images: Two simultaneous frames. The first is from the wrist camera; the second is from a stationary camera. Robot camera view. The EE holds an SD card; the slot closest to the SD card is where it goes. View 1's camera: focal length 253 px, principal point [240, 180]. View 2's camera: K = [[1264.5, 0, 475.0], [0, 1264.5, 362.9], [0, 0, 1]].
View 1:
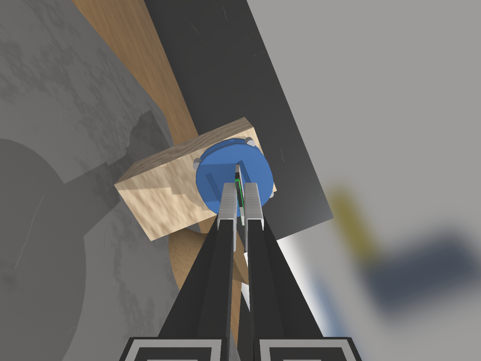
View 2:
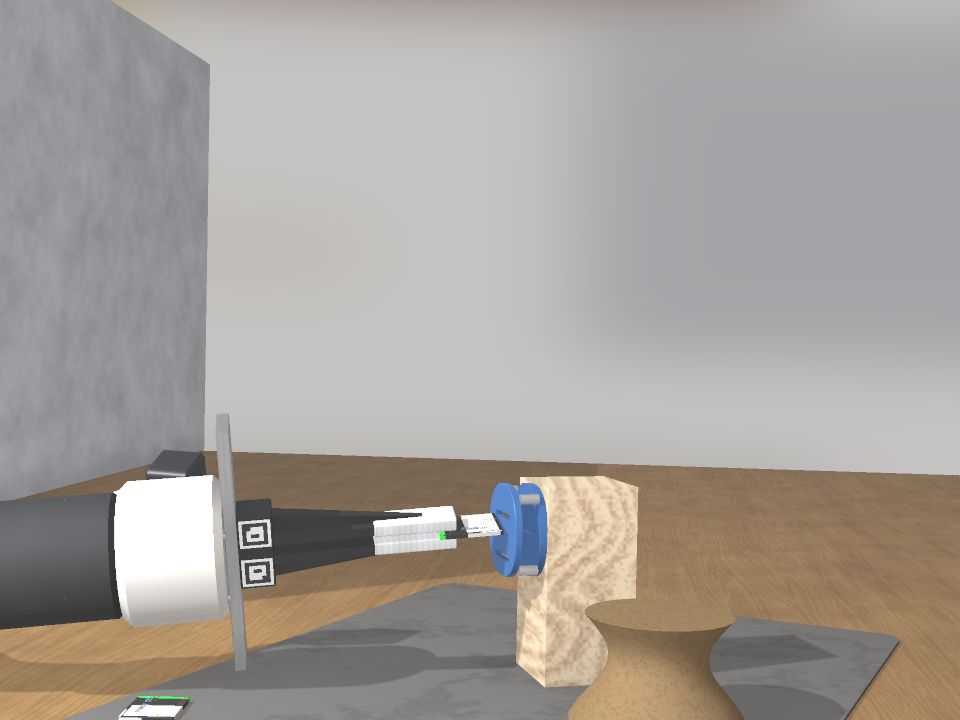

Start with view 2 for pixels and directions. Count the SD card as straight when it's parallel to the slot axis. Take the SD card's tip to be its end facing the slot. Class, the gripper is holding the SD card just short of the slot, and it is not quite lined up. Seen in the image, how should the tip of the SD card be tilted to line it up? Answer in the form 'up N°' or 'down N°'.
down 4°
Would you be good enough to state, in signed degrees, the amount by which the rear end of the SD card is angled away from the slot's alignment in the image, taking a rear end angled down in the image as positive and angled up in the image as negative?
+4°
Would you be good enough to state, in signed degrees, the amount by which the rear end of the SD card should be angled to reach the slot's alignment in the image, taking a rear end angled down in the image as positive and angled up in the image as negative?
-4°
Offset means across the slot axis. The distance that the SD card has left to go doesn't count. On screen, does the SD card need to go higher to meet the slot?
Yes
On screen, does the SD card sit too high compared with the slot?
No
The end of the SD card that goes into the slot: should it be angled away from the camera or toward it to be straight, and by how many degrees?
Away from the camera, 6°
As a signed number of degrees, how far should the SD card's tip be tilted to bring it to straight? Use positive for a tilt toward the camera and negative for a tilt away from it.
-6°
